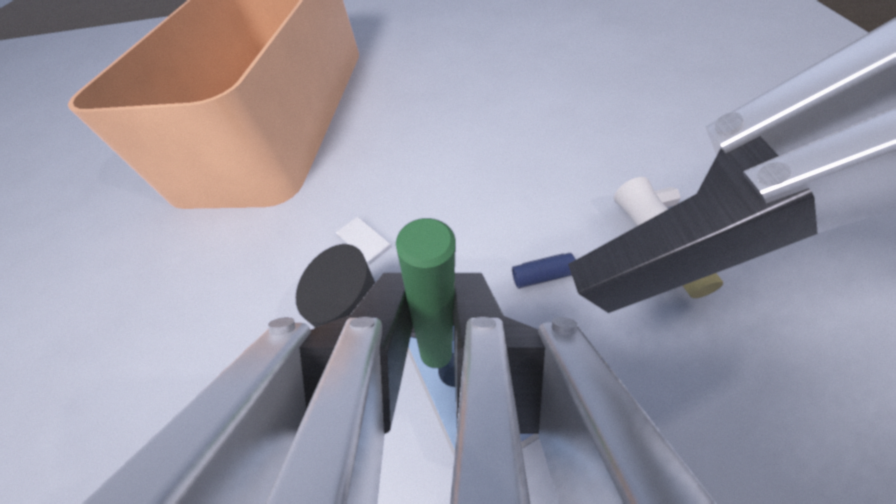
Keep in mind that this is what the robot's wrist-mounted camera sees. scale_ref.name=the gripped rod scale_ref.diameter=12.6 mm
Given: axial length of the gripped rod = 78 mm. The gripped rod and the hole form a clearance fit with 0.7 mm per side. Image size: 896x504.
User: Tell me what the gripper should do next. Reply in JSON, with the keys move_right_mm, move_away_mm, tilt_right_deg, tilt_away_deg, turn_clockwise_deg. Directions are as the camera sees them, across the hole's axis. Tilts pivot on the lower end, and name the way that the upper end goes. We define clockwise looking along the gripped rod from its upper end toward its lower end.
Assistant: {"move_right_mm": 5.0, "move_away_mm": -4.6, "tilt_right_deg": -5, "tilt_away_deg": 5, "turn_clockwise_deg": 0}
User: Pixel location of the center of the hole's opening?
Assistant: (454, 369)
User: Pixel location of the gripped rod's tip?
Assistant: (436, 353)
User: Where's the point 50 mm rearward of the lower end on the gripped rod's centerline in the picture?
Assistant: (430, 297)
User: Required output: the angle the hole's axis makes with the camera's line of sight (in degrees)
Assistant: 18°
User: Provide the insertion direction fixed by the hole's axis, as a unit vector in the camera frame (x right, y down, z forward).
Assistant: [0.11, 0.58, 0.81]
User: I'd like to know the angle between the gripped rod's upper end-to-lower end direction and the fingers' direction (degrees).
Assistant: 47°
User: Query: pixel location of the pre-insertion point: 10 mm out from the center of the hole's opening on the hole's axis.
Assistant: (452, 361)
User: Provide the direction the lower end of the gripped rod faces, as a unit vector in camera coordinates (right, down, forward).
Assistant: [0.00, 0.54, 0.84]
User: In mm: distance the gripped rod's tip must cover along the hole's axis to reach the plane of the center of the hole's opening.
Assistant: 12.0 mm
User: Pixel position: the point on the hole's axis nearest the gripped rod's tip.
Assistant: (452, 359)
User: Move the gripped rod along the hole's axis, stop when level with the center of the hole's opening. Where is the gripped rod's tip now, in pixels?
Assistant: (439, 363)
